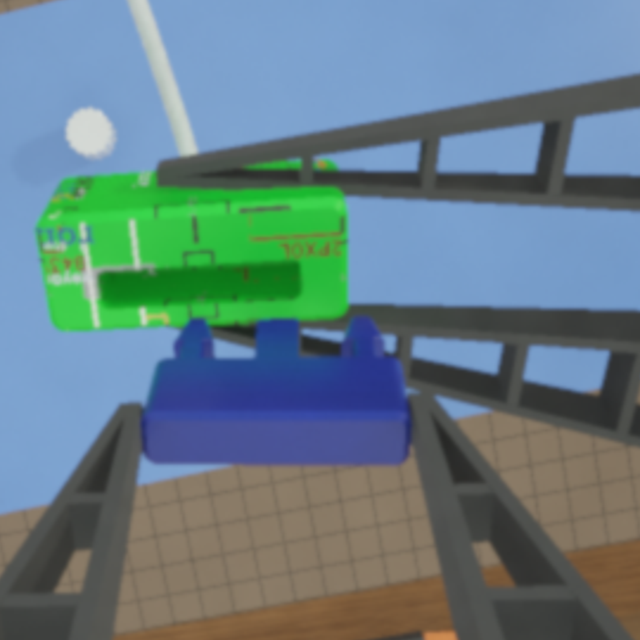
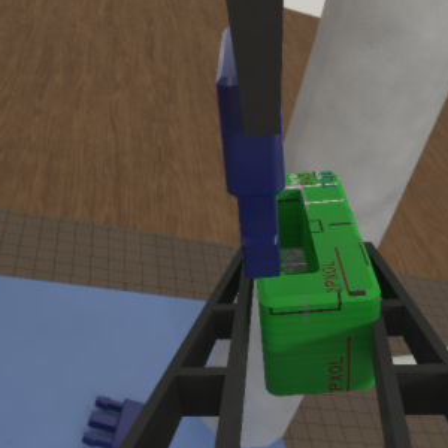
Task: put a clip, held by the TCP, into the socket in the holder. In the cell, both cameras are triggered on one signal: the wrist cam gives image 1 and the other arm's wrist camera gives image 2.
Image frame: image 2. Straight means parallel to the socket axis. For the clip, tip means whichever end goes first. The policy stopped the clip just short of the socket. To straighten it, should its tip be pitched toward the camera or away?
Its tip should be pitched away from the camera.

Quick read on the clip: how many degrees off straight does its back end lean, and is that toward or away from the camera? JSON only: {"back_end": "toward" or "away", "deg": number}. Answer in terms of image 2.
{"back_end": "away", "deg": 2}

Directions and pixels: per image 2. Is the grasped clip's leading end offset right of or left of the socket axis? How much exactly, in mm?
left, 7 mm

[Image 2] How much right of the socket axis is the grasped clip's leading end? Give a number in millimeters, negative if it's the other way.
-7

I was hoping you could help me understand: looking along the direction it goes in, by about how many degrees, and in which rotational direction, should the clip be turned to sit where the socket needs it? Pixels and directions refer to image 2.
2° counterclockwise

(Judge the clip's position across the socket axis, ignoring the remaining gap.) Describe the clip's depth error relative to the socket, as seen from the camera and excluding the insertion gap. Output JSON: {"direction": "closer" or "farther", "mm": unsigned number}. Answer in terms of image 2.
{"direction": "closer", "mm": 15}

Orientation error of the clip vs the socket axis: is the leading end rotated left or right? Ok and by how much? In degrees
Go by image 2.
0°
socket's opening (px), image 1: x=198, y=285
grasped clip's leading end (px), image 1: x=278, y=334
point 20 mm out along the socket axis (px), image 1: x=192, y=332
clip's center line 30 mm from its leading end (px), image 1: x=274, y=419
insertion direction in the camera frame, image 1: [0.08, -0.51, 0.86]
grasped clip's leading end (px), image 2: x=260, y=233
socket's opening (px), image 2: x=292, y=227
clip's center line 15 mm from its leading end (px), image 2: x=255, y=164
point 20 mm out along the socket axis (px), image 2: x=288, y=144
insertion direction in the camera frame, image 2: [0.08, 0.84, 0.53]
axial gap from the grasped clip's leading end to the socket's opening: 7 mm
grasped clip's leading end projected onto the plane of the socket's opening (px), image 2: x=262, y=264
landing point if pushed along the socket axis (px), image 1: x=278, y=317
